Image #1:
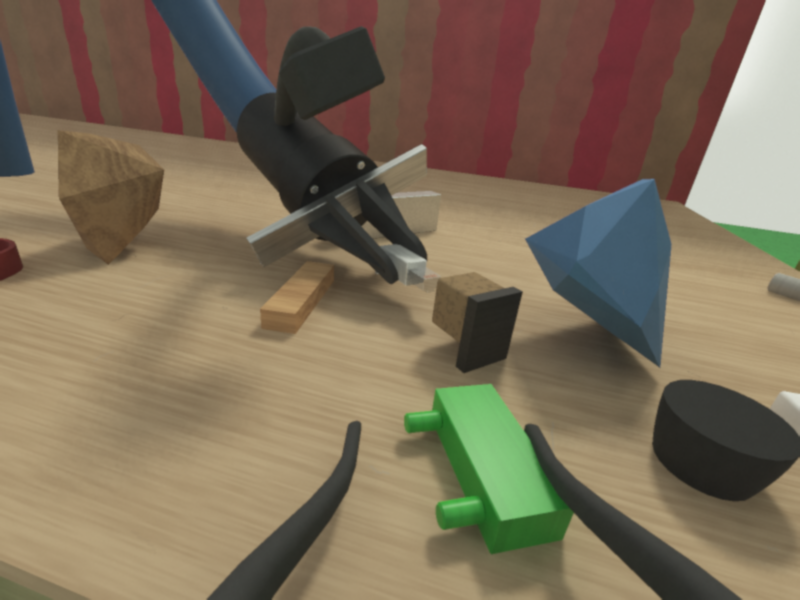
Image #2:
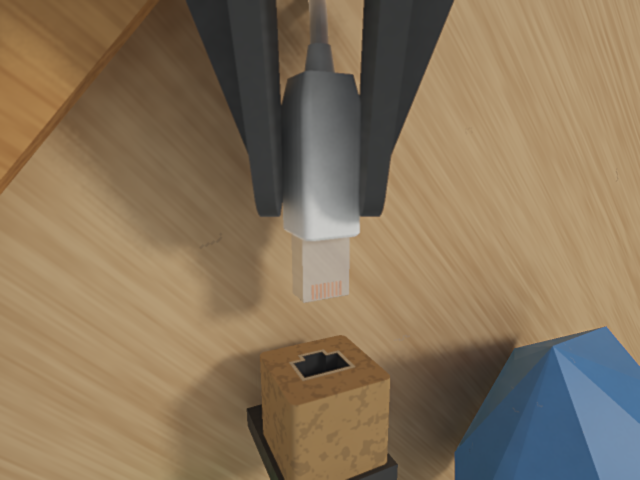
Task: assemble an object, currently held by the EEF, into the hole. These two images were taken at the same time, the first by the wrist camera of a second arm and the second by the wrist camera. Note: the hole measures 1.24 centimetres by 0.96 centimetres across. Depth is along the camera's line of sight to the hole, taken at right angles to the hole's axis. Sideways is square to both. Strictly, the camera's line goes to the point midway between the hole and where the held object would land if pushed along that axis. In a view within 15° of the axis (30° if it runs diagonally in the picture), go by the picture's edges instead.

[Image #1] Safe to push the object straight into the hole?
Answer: Yes. It's lined up and straight, so push it straight in.
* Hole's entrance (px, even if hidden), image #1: (454, 297)
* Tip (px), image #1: (432, 283)
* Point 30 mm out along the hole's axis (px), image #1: (420, 275)
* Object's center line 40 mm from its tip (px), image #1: (393, 258)
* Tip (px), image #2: (320, 294)
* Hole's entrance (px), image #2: (321, 364)
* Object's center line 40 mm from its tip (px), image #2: (319, 118)
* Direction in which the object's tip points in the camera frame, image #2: [0.01, 0.97, 0.23]
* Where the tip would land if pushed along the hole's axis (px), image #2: (321, 365)
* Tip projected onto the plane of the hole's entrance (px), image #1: (453, 297)
